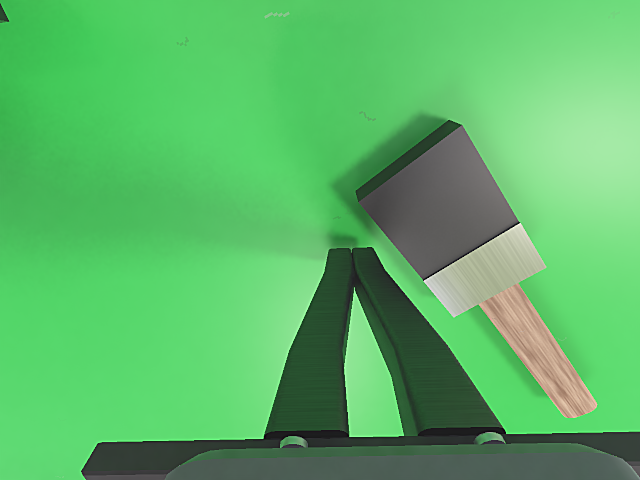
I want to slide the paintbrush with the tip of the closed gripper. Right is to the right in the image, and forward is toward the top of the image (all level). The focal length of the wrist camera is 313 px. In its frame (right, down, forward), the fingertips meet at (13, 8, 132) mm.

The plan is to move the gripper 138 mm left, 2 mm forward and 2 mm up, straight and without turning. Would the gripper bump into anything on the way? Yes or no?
No
